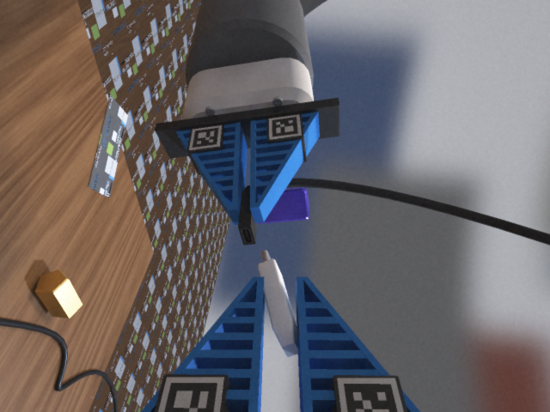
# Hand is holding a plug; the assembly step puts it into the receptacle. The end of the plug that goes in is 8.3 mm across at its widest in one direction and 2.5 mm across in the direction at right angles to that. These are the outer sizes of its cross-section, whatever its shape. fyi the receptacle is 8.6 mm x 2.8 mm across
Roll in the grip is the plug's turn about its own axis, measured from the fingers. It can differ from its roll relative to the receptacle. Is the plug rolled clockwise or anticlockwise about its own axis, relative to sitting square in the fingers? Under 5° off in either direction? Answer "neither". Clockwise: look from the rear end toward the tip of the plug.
anticlockwise
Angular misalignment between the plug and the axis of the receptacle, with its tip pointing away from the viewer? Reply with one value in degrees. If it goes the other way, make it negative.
3
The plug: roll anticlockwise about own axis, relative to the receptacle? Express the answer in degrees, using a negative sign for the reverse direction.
7
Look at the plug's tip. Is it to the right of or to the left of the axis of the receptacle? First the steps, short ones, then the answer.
Tip at (266, 256), receptacle at (247, 235)
Gap along the axis ≈ 9.9 mm
Pushed straight in, it lands at (266, 237)
Its miss has a component of 19.8 px to the right
Scale that way ≈ 2.43 px/mm
Offset = 19.8 / 2.43 = 8.1 mm
Answer: right
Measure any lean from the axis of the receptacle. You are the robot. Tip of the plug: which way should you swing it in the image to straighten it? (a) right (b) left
a
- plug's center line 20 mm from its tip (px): (277, 298)
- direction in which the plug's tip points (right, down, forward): [-0.21, -0.63, 0.75]
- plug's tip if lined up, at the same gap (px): (245, 254)
